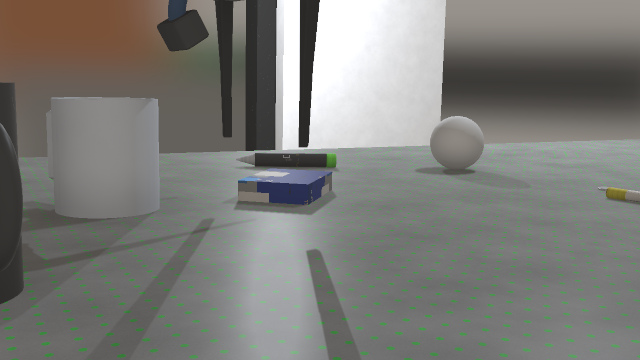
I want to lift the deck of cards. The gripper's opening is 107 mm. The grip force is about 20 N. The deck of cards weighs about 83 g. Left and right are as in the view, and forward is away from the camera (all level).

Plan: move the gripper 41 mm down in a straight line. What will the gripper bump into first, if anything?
Nothing
